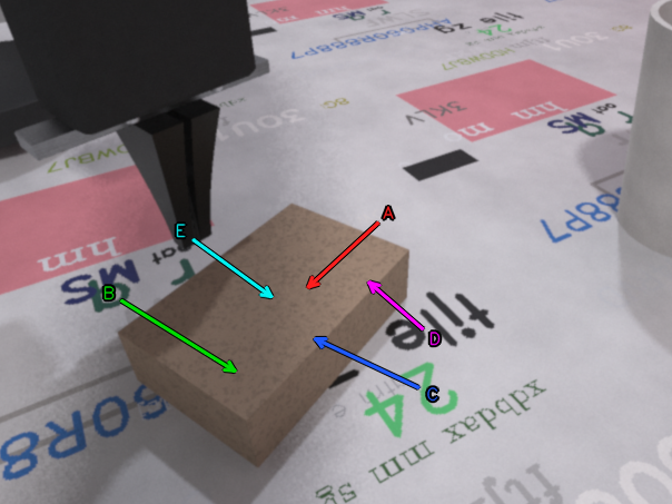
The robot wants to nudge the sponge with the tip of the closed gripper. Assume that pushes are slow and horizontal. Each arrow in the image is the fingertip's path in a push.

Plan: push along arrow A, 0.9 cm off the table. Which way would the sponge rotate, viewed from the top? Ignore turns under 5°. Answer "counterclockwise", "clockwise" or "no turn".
no turn
